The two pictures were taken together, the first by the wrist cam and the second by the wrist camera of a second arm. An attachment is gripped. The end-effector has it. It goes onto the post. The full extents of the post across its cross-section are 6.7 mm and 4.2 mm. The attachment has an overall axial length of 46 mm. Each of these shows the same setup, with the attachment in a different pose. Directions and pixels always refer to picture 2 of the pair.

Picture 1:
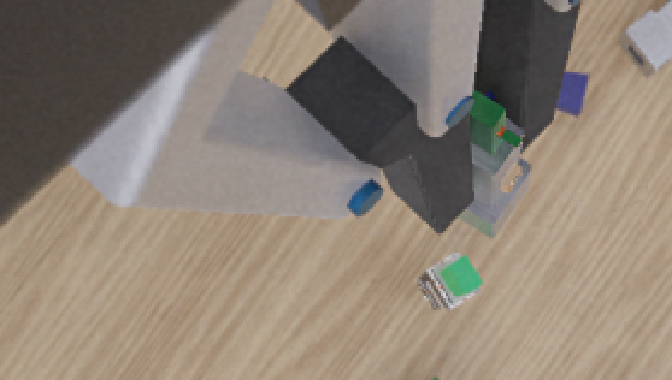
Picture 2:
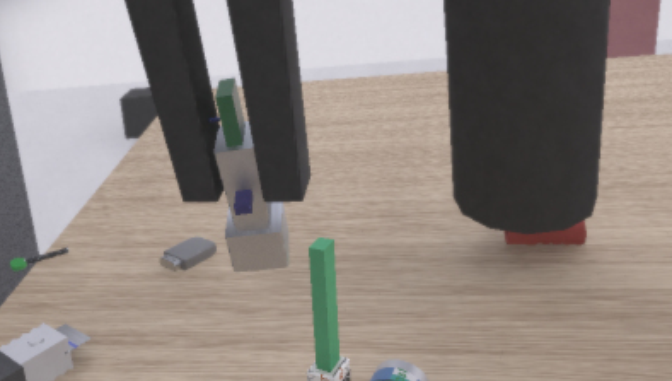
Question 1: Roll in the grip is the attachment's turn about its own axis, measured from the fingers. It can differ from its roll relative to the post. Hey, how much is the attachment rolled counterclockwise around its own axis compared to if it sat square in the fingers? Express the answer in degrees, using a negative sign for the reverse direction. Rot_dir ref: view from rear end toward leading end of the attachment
11
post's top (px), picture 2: (321, 243)

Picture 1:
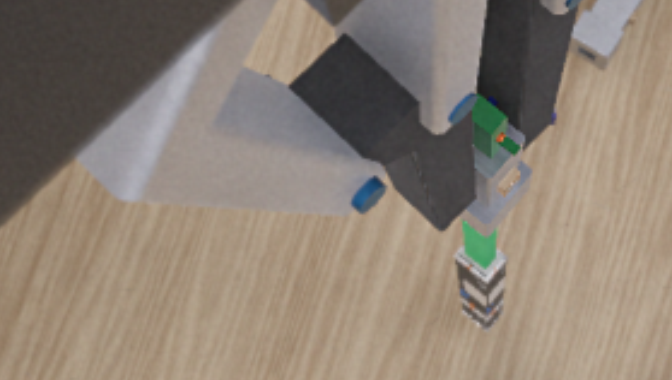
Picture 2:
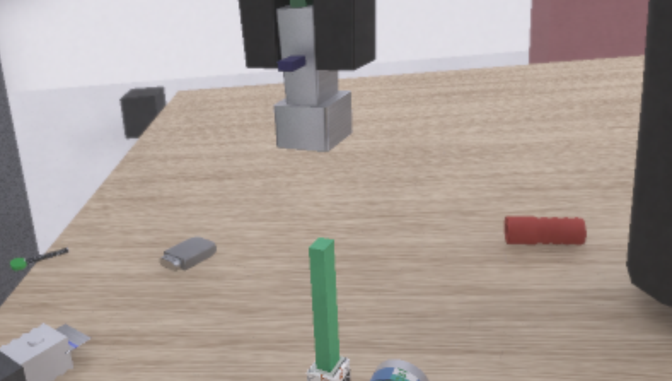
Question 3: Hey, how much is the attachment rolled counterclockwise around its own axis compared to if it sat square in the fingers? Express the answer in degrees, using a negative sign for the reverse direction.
4
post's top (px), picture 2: (321, 243)

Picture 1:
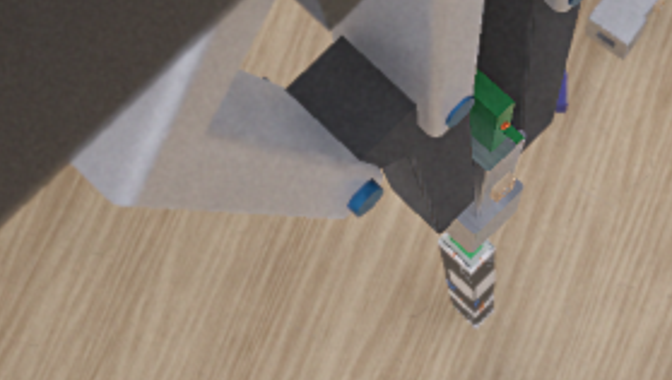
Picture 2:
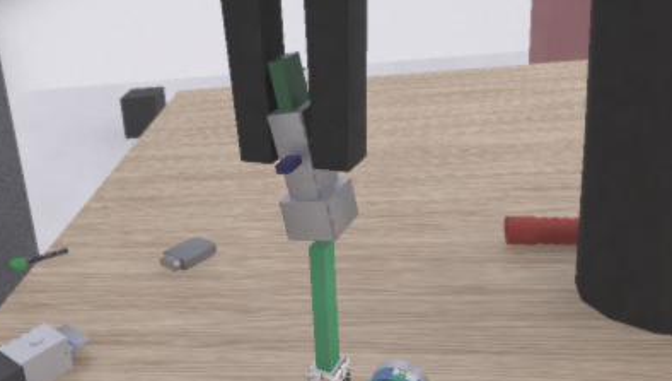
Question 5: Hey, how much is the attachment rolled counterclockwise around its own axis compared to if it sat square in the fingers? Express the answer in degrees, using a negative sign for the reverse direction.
0
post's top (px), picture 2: (321, 243)

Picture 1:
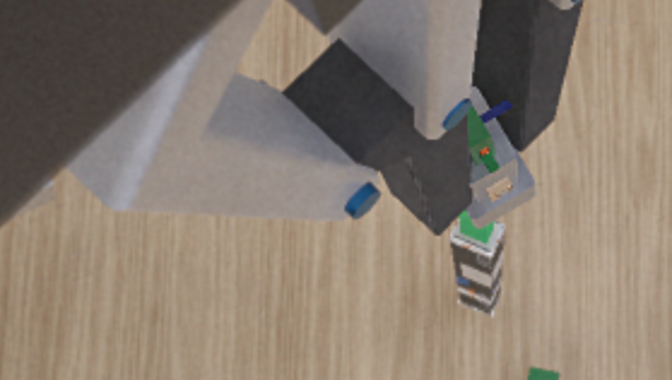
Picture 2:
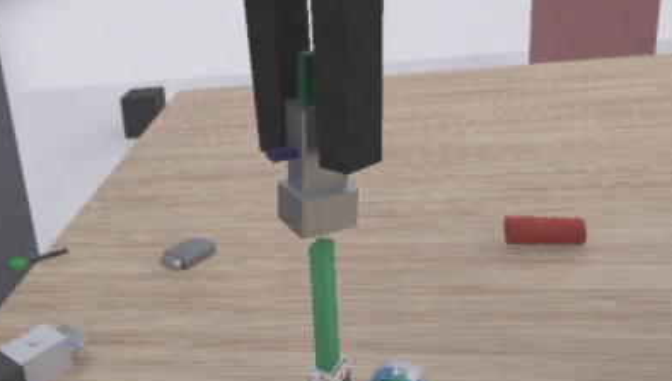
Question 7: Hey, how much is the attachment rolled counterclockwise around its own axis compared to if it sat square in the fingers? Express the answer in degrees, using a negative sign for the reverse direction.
-16
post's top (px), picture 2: (321, 243)

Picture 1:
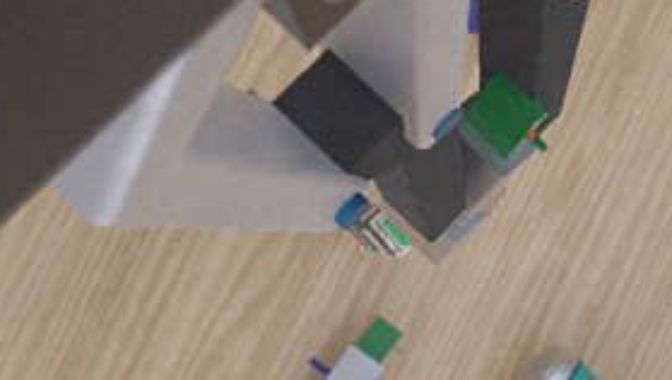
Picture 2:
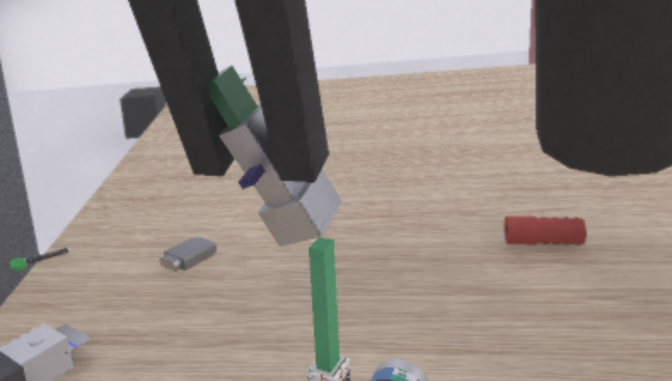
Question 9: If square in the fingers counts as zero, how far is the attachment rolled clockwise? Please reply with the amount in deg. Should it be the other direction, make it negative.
2
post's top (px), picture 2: (321, 243)

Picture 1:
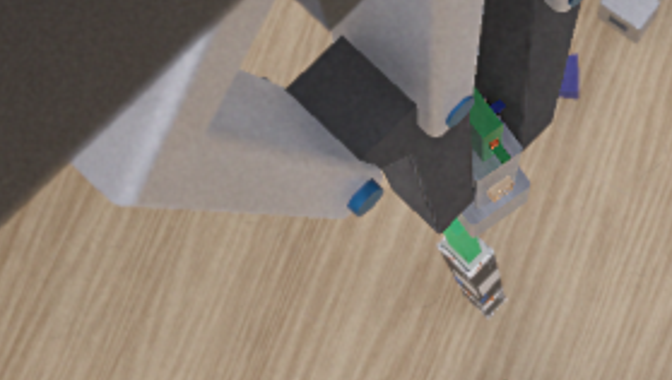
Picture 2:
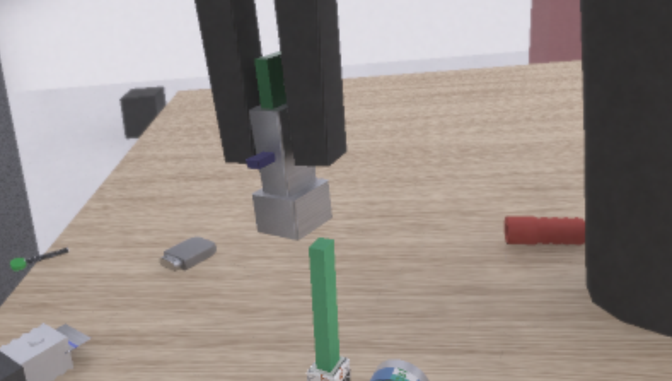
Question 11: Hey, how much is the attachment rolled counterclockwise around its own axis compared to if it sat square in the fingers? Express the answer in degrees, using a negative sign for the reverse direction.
-10
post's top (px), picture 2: (321, 243)
